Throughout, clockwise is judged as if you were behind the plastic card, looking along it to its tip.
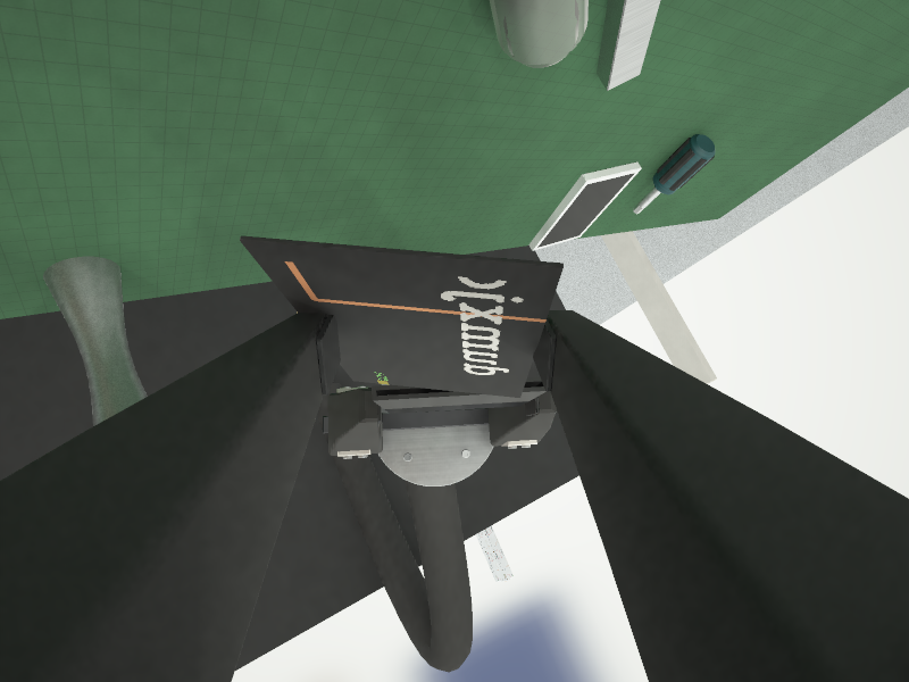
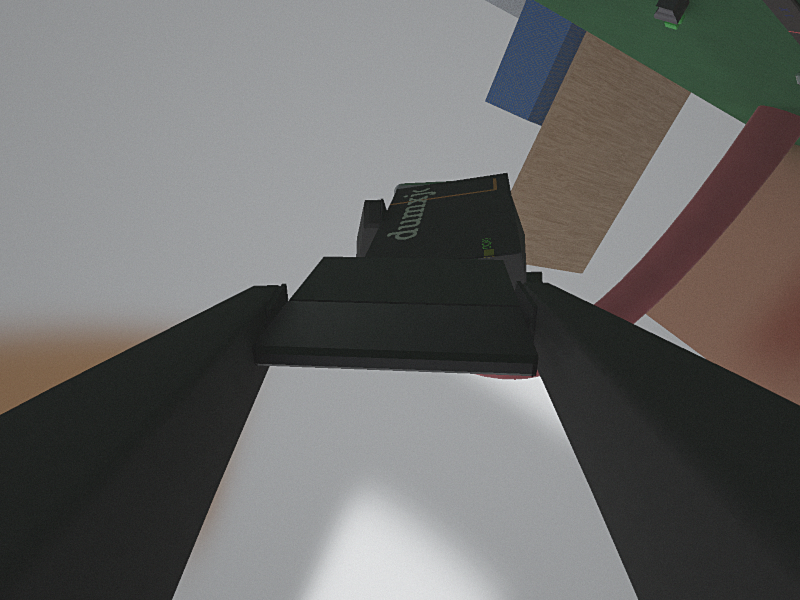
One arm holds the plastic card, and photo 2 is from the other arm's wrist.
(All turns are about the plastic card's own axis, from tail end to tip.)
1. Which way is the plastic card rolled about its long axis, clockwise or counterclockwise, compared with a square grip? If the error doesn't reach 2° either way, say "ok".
Clockwise
